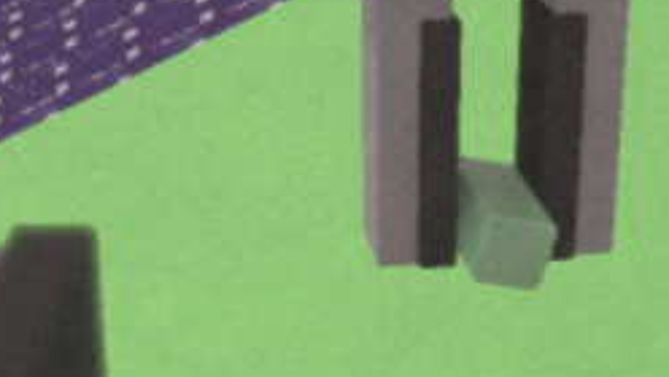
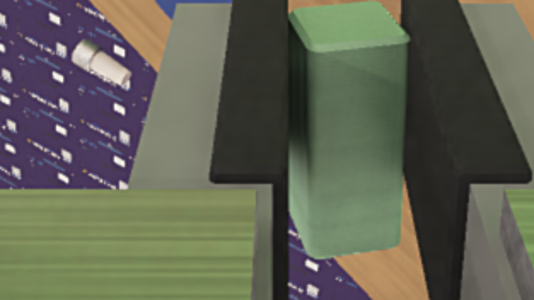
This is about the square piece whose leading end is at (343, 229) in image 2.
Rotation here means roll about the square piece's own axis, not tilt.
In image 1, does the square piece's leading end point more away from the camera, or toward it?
toward
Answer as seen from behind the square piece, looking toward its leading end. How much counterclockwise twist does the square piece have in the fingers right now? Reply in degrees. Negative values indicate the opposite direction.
13
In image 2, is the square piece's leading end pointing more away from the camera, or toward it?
away
